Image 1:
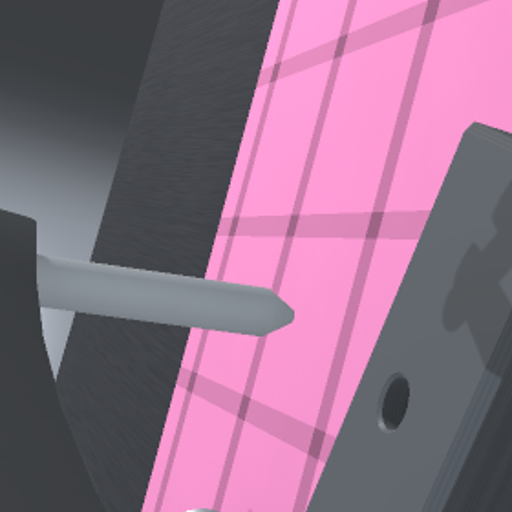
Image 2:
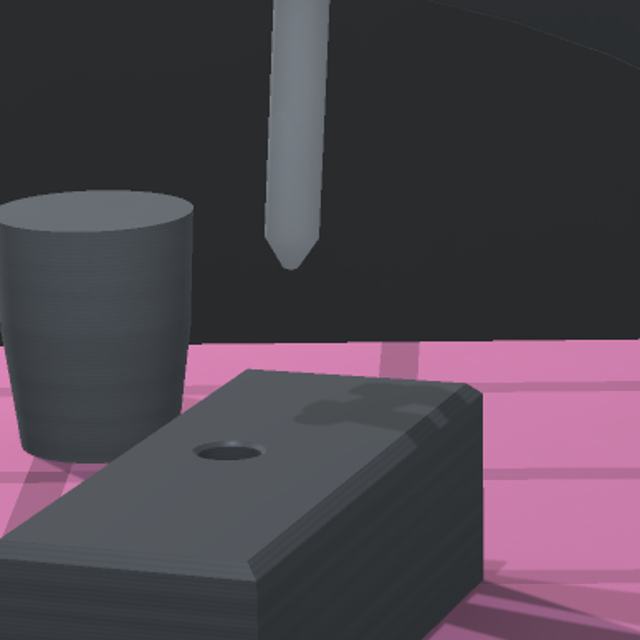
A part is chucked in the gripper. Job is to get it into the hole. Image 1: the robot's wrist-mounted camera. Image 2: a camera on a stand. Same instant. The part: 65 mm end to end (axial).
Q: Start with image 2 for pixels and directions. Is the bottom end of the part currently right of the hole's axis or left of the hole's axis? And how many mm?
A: 7 mm right
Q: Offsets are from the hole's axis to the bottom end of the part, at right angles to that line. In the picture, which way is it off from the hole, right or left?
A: right
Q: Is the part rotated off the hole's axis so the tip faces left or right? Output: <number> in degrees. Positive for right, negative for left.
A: -3.2
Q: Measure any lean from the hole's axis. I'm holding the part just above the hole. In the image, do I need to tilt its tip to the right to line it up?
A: Yes
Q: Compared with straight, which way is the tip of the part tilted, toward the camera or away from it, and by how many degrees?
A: Away from the camera, 7.4°
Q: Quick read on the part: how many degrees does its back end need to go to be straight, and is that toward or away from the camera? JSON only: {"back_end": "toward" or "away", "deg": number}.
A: {"back_end": "away", "deg": 7.4}
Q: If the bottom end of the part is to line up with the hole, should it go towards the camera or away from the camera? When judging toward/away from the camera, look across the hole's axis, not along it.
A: Towards
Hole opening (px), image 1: (392, 402)
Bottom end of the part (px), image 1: (291, 316)
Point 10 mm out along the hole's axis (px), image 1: (325, 384)
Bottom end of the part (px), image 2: (290, 266)
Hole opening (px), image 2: (229, 450)
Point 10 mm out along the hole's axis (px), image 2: (227, 366)
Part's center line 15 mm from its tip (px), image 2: (295, 142)
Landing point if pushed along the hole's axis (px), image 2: (293, 433)
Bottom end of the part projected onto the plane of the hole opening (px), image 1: (432, 355)
